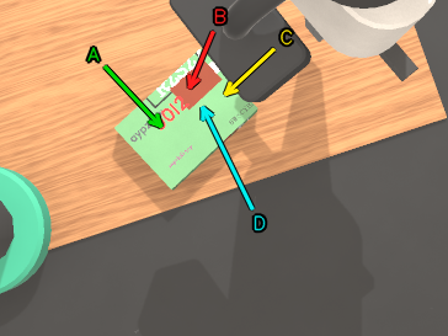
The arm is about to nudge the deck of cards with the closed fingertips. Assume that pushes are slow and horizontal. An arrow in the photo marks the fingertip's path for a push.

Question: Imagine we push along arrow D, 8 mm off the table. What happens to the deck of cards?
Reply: It slides, and turns counterclockwise by about 25° (seen from above).
